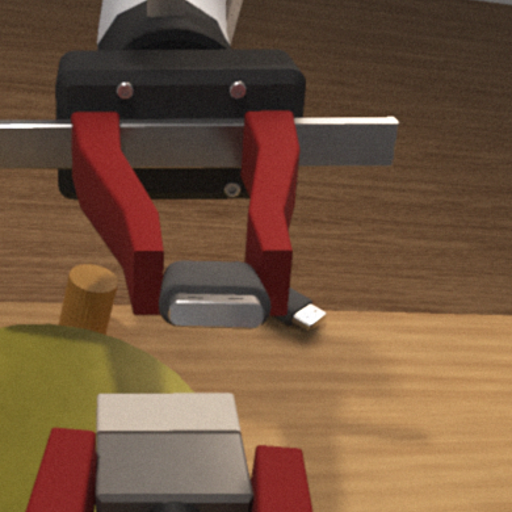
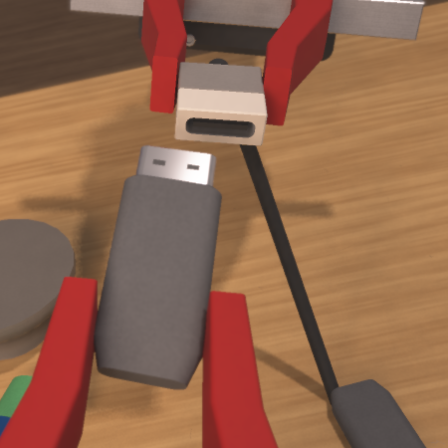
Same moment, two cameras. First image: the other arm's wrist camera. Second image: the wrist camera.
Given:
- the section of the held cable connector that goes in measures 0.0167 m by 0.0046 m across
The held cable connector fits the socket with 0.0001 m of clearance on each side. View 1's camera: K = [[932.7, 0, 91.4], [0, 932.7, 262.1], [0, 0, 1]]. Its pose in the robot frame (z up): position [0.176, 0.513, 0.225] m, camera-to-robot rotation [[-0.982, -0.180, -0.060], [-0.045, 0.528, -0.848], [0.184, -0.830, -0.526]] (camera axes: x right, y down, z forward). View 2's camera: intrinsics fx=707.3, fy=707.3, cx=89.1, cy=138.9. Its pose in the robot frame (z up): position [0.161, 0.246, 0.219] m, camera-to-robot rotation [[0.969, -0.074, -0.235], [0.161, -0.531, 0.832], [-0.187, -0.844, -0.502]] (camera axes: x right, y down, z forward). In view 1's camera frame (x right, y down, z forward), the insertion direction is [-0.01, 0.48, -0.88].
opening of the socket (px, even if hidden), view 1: (164, 416)
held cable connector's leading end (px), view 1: (215, 314)
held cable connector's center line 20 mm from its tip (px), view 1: (212, 296)
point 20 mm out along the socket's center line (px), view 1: (158, 347)
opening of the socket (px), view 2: (220, 127)
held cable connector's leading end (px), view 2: (178, 154)
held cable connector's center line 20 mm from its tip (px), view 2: (164, 236)
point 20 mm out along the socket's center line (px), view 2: (221, 178)
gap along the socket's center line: 21 mm
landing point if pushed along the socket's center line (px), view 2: (180, 103)
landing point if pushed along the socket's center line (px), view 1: (229, 384)
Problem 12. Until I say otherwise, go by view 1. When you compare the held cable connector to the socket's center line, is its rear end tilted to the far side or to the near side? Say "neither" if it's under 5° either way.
far side
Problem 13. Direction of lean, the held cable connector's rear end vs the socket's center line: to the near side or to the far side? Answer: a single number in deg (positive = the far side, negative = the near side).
22
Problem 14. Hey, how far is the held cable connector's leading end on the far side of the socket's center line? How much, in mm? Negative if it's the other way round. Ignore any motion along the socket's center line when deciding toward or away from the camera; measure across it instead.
-5
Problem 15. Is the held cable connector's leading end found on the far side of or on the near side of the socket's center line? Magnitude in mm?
5 mm to the near side
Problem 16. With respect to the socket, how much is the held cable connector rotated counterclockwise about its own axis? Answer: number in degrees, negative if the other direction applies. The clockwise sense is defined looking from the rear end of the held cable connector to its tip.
0
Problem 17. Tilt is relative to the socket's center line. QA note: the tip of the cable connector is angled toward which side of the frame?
Left
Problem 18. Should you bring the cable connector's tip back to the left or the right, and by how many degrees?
The right, 2°
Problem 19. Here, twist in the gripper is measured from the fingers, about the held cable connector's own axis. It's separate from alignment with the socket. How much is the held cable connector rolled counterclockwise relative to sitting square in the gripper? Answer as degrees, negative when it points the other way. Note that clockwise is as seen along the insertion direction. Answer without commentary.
1
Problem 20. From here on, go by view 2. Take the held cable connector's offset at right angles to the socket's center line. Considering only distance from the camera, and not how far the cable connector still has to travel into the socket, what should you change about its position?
Move it farther from the camera
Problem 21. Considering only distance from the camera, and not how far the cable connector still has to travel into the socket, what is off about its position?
It is too close to the camera
